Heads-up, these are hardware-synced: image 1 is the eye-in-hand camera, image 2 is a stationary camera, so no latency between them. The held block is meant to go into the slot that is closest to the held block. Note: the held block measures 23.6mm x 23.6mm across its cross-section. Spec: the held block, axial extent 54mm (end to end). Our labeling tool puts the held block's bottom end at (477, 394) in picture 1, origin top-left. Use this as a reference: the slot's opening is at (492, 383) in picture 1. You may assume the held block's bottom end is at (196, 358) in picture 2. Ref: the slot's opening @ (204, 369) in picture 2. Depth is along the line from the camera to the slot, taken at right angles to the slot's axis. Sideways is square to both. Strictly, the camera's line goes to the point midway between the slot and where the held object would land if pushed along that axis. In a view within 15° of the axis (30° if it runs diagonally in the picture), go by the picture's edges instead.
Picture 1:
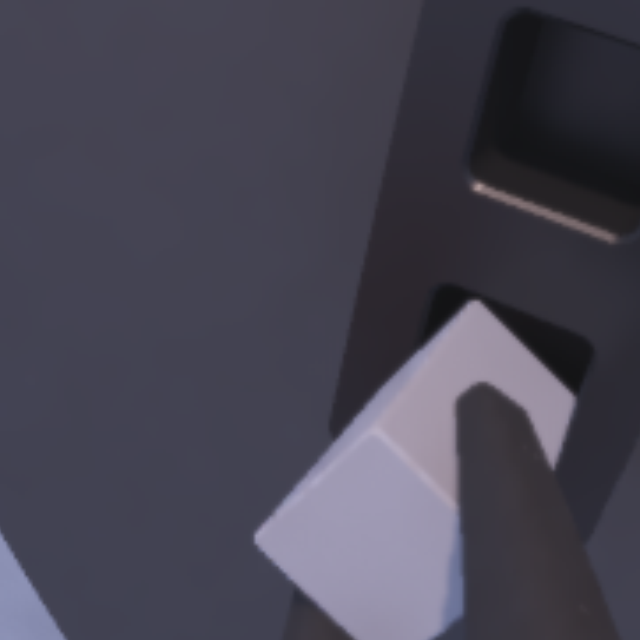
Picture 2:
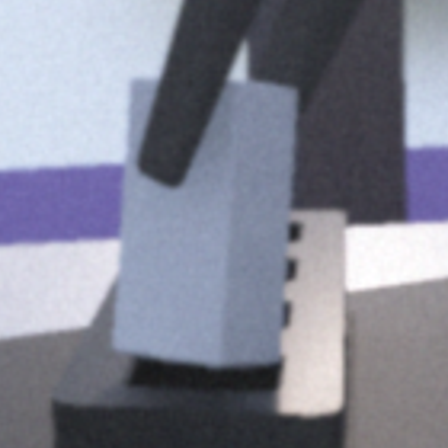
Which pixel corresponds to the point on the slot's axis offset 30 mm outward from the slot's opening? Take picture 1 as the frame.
(425, 483)

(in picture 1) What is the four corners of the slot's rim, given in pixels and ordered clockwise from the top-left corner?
(435, 281), (596, 345), (545, 477), (400, 415)

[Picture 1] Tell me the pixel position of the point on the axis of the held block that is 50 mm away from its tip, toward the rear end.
(390, 542)

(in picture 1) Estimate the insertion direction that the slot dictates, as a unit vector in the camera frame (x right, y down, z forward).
[0.38, -0.38, 0.84]

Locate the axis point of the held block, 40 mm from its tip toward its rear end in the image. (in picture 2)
(209, 153)

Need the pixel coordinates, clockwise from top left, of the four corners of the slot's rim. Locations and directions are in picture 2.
(139, 348), (281, 353), (276, 391), (123, 385)

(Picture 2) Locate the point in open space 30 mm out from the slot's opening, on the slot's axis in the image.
(200, 218)

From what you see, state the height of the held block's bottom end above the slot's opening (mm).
2.5 mm

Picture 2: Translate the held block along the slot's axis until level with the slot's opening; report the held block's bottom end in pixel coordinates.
(196, 370)

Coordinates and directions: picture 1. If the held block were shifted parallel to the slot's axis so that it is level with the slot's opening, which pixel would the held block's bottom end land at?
(482, 387)

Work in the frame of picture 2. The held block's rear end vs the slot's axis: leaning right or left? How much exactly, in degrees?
right, 5 deg

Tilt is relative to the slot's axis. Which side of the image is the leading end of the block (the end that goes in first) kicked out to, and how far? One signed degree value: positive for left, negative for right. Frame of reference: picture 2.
5°

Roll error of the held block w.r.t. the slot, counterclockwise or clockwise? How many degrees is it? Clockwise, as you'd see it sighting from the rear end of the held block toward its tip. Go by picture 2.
clockwise, 26 deg

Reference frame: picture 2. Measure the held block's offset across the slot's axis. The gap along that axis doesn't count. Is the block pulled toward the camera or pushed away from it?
pulled

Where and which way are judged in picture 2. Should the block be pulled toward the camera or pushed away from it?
pushed

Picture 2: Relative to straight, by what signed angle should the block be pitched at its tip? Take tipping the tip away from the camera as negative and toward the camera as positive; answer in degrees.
-10°

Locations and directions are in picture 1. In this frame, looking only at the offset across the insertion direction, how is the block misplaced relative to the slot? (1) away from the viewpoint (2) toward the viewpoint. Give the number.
1

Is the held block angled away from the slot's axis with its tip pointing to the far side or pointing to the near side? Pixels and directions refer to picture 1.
far side

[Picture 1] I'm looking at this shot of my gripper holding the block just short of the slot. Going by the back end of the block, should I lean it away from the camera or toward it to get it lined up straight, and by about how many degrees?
Away from the camera, 11°
